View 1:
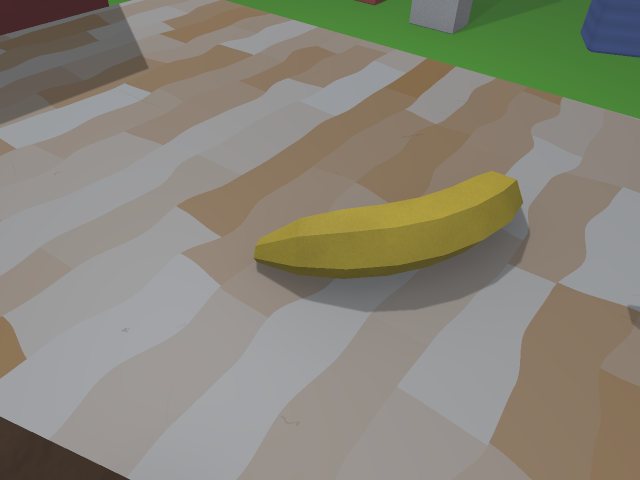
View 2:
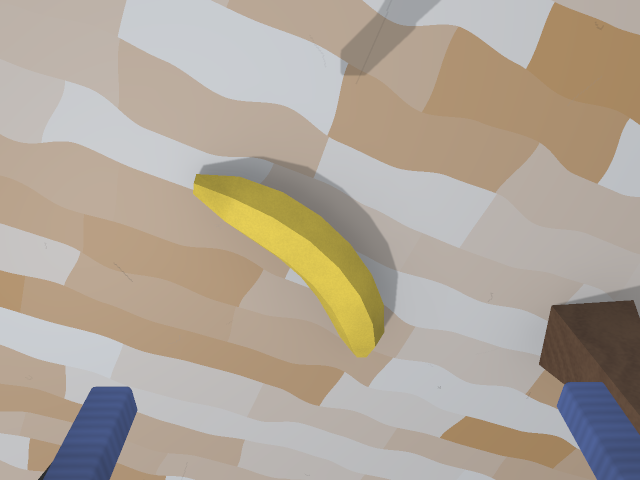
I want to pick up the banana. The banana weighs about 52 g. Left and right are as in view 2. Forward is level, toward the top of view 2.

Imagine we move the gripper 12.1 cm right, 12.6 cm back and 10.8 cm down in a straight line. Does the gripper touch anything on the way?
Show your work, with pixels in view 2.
Path of the gripper's tip: (347, 396) to (535, 400)
Height above the table: 11.3 cm to 0.5 cm
After 11.2 cm, a finger hits the pyramid at (630, 402).
Answer: Yes.
